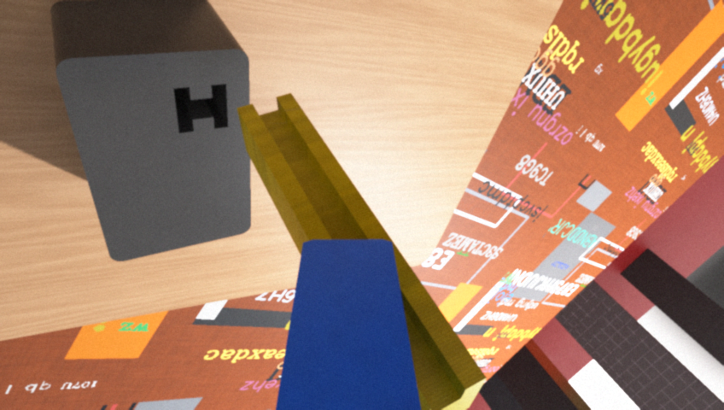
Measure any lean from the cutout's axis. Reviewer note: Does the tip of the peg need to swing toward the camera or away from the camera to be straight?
The tip needs to swing 5° away from the camera.
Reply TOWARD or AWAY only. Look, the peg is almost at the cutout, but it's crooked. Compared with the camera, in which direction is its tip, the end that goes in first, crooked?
TOWARD
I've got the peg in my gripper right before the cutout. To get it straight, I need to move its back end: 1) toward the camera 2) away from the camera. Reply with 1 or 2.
1
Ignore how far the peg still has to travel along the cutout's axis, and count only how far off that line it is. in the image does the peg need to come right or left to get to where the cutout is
left
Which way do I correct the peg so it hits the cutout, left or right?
left
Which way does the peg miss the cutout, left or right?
right
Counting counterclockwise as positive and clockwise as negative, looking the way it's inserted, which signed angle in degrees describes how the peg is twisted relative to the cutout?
10°
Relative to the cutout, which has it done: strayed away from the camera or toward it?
toward
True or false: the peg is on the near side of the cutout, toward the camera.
True
